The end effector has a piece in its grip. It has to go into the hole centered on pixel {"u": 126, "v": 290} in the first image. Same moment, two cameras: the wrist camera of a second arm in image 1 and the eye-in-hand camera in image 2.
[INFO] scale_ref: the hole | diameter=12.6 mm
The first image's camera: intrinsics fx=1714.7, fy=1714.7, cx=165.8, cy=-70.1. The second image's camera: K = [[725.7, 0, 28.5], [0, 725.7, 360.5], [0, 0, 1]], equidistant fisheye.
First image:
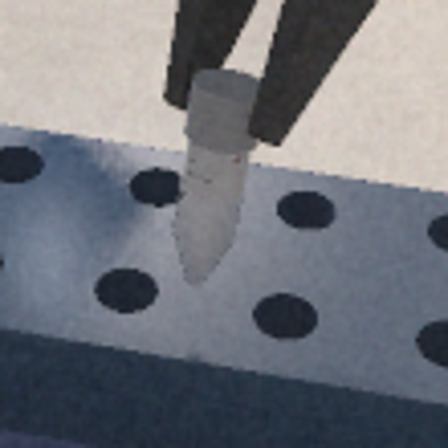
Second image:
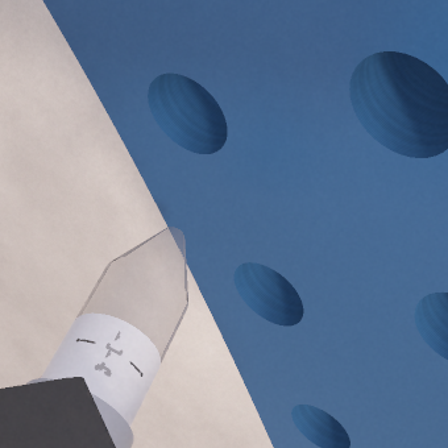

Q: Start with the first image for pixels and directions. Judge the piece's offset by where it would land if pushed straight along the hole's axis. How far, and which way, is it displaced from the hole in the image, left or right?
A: 13.1 mm right
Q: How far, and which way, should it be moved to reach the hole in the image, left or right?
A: 13.1 mm left
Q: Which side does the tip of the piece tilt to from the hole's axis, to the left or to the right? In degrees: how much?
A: left, 7 deg
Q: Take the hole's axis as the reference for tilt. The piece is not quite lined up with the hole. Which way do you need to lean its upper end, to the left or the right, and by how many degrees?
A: To the left, 7°
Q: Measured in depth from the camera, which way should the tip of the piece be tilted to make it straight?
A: Away from the camera
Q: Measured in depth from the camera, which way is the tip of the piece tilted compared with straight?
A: Toward the camera
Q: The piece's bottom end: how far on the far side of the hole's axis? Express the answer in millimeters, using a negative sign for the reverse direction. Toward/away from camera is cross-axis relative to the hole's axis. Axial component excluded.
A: -5.9
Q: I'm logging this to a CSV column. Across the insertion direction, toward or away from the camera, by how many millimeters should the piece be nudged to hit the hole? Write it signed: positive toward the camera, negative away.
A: -5.9
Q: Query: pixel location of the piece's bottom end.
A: [194, 282]
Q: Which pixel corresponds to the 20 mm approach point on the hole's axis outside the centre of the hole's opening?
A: [128, 212]
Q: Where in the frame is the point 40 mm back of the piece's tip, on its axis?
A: [229, 91]
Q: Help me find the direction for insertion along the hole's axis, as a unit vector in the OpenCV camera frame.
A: [-0.03, 0.85, 0.53]
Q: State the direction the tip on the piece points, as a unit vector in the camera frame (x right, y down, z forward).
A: [-0.16, 0.94, 0.31]
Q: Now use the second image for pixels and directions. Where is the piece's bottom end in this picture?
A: [174, 234]
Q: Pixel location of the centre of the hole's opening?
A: [186, 114]
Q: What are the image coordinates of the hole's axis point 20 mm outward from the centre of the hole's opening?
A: [90, 204]
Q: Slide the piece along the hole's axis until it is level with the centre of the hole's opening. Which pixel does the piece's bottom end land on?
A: [208, 199]
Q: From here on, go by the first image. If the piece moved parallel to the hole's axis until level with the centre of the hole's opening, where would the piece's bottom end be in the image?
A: [192, 314]
